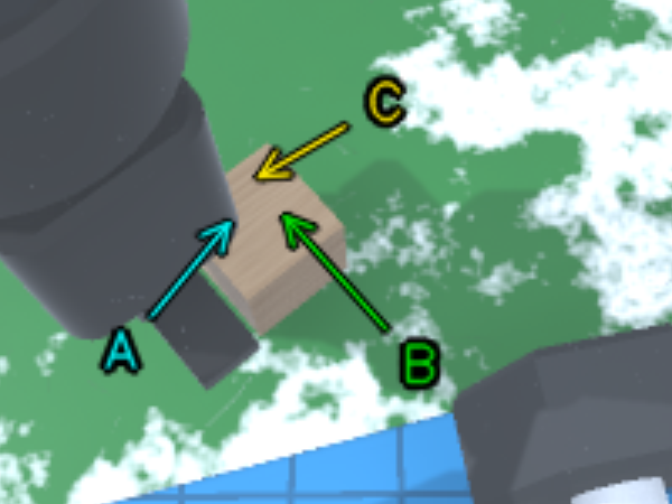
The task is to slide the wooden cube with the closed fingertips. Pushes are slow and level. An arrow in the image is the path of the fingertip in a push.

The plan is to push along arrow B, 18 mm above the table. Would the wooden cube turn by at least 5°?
Yes.
